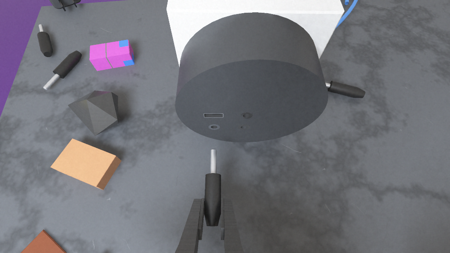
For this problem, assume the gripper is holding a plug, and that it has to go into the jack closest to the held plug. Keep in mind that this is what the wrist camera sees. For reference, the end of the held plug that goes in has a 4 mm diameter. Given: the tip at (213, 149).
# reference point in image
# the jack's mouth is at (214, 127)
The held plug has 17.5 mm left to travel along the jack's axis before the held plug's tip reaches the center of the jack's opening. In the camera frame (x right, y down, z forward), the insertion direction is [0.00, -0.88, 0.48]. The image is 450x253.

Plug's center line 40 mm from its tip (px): (212, 211)
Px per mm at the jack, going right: 1.4
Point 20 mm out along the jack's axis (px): (213, 152)
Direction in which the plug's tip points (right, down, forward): [0.00, -0.88, 0.47]
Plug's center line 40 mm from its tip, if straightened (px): (212, 211)
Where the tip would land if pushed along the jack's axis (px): (214, 127)
